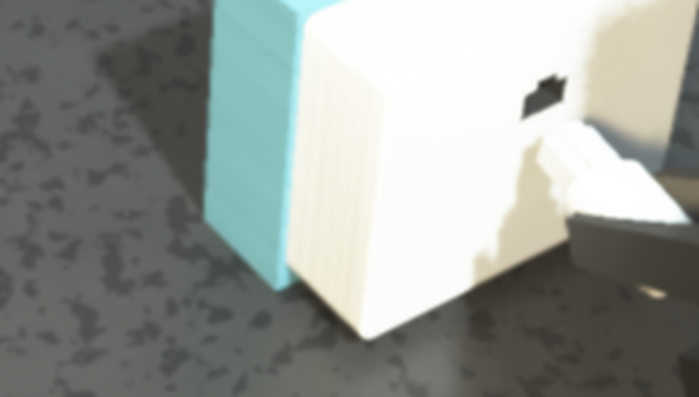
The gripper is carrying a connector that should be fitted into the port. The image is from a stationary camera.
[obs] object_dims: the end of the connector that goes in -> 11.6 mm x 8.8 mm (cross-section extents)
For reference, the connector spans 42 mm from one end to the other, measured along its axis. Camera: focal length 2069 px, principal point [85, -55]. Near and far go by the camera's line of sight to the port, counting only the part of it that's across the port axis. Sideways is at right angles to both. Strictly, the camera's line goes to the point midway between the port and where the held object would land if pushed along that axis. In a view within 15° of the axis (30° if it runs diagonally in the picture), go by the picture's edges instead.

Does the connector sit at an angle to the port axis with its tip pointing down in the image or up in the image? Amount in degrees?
8 deg up
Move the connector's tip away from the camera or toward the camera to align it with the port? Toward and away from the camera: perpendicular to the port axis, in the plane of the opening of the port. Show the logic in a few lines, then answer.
Tip at [563, 143], port at [543, 98]
Gap along the axis ≈ 7.2 mm
Pushed straight in, it lands at [539, 124]
Its miss has a component of 13.4 px away from the camera
Scale that way ≈ 2.48 px/mm
Offset = 13.4 / 2.48 = 5.4 mm
So: toward
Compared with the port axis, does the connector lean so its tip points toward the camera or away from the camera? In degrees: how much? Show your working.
If it were straight, the connector would be seen about 60° from end-on
It's seen about 53° from end-on
Its back end leans 60 - 53 = 7° toward the camera, so its tip points away from the camera
So: 7 deg away
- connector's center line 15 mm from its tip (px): [602, 188]
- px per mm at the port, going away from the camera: 2.5
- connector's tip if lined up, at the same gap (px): [567, 116]
